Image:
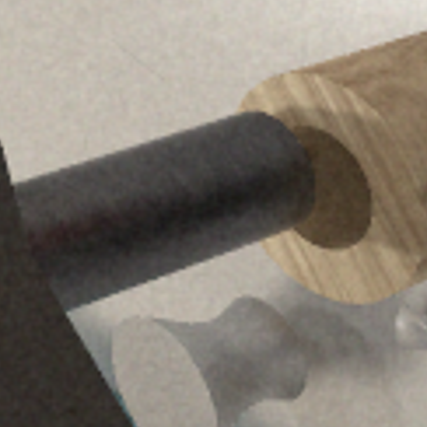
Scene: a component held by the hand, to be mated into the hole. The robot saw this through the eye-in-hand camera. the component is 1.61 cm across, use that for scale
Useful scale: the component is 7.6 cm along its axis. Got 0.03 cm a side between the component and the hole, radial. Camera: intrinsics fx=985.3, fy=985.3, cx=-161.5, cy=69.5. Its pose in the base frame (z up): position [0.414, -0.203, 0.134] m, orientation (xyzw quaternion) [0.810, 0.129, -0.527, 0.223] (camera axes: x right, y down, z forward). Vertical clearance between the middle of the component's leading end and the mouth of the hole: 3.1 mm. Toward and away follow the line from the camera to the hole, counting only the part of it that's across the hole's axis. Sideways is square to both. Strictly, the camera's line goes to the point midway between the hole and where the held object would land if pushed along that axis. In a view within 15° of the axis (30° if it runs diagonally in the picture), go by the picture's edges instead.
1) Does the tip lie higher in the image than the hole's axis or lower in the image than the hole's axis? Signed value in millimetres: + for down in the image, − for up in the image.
-4
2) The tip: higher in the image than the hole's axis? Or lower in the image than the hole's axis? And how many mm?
4 mm higher
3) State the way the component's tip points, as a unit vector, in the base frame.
[0.02, 0.01, -1.00]
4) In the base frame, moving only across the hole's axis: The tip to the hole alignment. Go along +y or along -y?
-y
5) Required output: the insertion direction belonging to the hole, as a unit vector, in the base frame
[0.00, 0.00, -1.00]
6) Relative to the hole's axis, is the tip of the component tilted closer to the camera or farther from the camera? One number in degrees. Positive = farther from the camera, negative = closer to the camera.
-1
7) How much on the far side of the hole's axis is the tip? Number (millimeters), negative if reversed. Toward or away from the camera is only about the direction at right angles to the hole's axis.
2
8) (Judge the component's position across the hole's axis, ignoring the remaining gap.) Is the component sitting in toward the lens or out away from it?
out
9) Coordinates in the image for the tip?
(273, 167)
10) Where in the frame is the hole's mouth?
(316, 187)
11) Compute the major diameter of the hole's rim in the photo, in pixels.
135
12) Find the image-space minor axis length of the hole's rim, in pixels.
93
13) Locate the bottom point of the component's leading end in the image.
(295, 216)
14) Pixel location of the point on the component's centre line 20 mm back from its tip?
(148, 209)
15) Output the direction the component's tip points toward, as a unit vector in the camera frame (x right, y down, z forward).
[0.92, -0.23, 0.33]
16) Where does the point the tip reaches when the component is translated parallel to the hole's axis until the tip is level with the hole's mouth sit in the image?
(291, 161)
